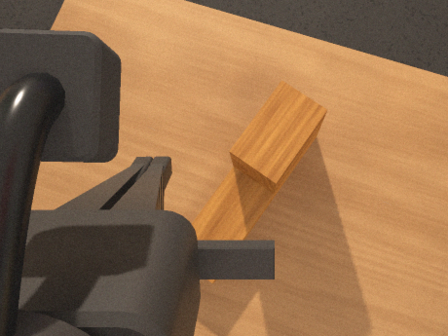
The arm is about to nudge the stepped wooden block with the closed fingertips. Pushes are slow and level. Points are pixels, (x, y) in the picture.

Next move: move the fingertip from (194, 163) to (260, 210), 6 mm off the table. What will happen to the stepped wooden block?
It slides, and turns counterclockwise by about 40° (seen from above).

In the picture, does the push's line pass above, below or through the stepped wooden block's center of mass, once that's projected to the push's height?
Below it

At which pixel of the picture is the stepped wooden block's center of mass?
(263, 164)

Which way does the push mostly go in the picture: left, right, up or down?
right
